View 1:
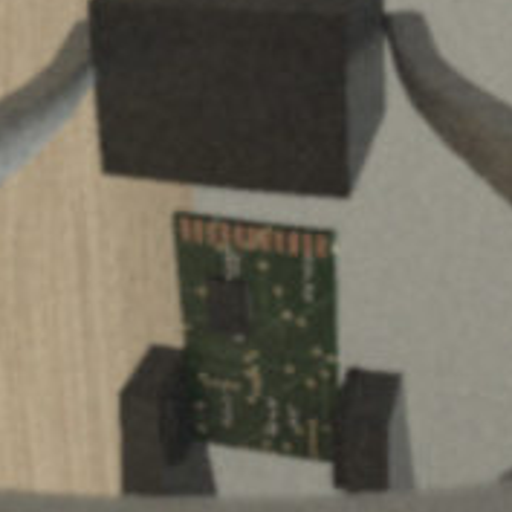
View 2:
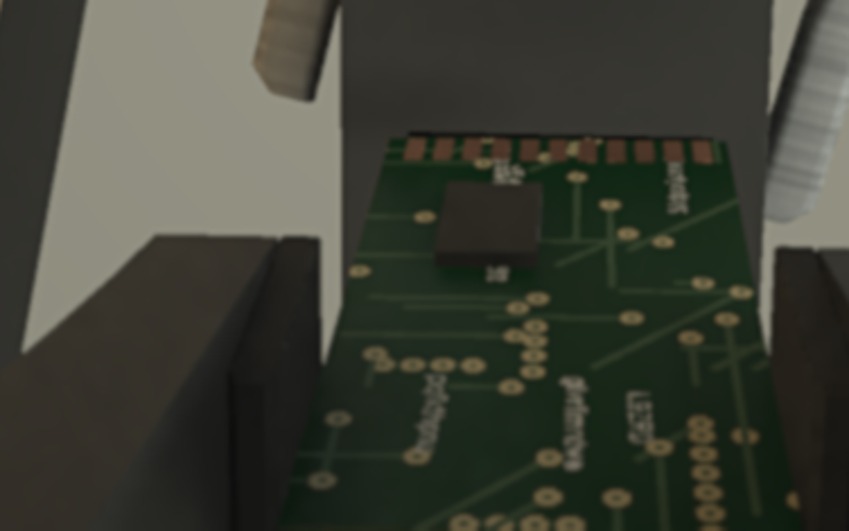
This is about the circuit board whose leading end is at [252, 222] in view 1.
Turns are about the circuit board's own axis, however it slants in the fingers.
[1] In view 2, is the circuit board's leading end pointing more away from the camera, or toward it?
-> away
